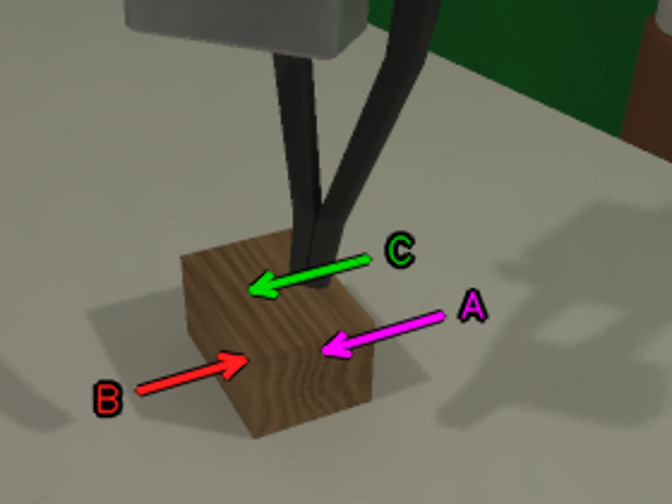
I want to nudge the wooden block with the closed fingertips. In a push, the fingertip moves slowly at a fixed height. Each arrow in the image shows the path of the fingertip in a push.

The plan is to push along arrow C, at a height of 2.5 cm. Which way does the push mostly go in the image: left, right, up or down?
left

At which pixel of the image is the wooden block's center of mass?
[275, 328]

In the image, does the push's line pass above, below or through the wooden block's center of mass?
Above it

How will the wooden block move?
It slides, and turns counterclockwise by about 30° (seen from above).
